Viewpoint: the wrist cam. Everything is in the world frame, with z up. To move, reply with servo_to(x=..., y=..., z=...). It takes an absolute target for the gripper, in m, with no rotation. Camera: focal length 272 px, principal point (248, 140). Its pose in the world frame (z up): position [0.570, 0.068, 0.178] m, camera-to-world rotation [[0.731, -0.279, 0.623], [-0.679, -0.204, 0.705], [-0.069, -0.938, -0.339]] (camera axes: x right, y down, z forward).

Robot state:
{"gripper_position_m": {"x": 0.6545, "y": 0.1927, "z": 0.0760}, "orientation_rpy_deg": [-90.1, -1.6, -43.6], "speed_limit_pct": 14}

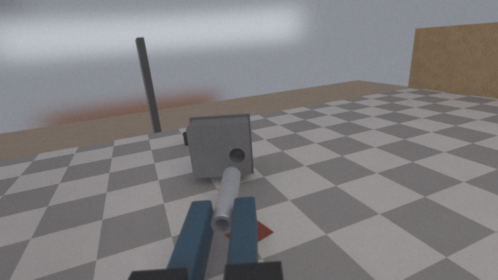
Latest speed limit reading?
14%
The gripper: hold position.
servo_to(x=0.6545, y=0.1927, z=0.0760)
